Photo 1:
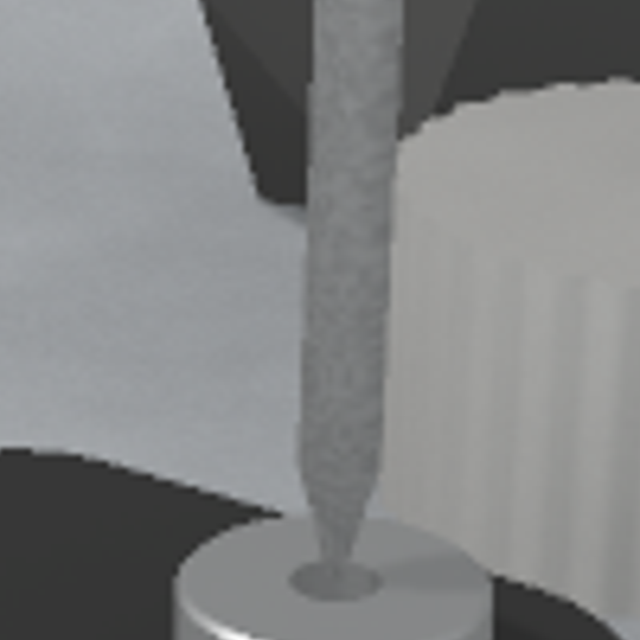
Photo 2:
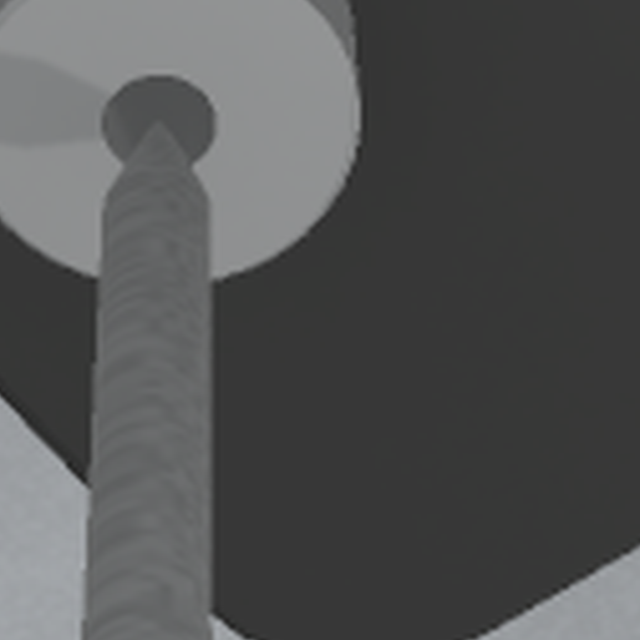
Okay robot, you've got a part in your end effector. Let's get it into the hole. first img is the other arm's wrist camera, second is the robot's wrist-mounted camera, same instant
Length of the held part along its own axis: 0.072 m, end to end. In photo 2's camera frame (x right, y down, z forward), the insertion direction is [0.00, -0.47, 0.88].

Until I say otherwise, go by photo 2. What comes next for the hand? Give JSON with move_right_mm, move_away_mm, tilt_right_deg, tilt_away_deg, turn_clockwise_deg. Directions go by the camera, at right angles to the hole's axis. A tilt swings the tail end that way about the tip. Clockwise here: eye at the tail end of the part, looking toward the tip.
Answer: {"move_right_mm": 0.0, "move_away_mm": -0.1, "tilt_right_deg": 0, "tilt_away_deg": 0, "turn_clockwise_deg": 0}
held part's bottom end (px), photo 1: (334, 577)
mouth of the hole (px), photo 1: (335, 580)
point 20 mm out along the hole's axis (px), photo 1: (347, 241)
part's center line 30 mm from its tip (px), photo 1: (356, 57)
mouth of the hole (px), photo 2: (159, 124)
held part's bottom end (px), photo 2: (159, 128)
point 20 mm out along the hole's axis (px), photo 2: (154, 391)
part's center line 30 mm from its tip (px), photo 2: (148, 552)
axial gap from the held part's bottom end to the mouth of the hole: 0.2 mm
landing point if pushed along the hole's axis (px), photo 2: (159, 126)
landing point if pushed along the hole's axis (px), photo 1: (334, 580)
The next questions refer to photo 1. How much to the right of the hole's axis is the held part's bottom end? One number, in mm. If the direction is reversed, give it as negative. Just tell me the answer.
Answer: 0.0
